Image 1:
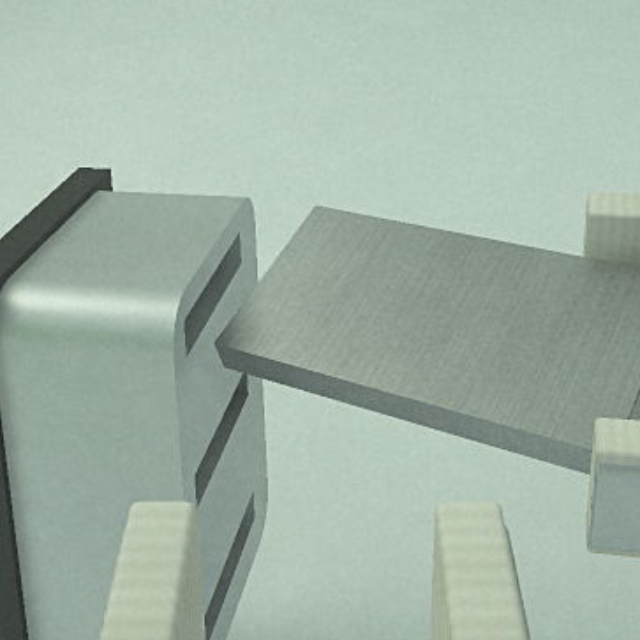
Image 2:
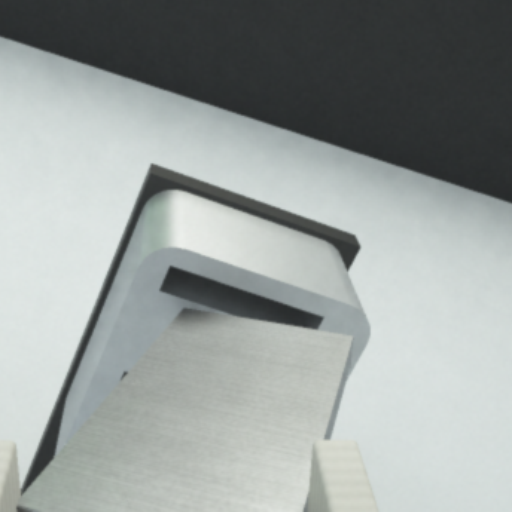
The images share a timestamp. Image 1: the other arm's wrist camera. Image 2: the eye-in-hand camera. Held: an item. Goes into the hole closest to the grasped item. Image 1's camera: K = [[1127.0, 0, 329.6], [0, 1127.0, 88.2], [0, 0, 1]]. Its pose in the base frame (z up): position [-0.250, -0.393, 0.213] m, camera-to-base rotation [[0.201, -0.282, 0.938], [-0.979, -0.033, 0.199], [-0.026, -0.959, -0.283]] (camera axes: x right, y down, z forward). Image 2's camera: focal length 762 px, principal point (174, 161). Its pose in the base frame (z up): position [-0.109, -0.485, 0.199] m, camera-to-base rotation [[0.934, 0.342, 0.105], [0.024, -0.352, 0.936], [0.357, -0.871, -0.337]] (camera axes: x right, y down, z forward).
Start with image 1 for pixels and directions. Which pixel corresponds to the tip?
(271, 282)
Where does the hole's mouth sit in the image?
(215, 289)
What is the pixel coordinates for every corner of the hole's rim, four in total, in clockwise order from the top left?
(239, 231), (241, 263), (186, 357), (183, 321)
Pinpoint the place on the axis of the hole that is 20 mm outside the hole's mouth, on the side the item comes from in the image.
(318, 295)
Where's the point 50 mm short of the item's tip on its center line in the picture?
(513, 340)
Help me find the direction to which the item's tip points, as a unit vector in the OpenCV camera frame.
[-0.85, -0.11, 0.51]
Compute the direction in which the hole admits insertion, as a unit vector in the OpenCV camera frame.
[-0.98, -0.03, 0.17]
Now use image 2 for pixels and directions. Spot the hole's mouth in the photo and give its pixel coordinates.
(242, 304)
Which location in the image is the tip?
(264, 334)
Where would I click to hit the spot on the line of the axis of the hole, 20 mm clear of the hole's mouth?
(250, 355)
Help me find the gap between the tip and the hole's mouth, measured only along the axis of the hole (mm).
10 mm
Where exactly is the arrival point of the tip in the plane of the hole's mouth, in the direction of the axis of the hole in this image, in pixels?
(260, 310)
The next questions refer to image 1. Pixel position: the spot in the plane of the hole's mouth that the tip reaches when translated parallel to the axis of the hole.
(221, 279)
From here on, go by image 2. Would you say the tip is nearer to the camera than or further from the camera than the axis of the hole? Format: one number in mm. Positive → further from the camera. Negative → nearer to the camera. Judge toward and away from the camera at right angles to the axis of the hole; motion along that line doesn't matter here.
2
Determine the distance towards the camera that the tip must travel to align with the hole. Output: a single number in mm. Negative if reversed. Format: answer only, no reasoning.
2
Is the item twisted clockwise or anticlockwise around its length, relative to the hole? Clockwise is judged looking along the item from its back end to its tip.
Anticlockwise
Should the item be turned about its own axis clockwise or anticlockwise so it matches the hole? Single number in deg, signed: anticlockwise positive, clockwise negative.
-21
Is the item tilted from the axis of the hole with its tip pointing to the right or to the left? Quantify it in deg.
Right, 18°
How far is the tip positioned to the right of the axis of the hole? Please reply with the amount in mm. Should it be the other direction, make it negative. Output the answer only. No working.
4
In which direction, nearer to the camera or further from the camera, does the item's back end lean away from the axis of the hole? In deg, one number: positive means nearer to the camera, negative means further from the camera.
13
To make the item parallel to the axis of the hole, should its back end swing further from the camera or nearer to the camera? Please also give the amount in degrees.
Further, 13°
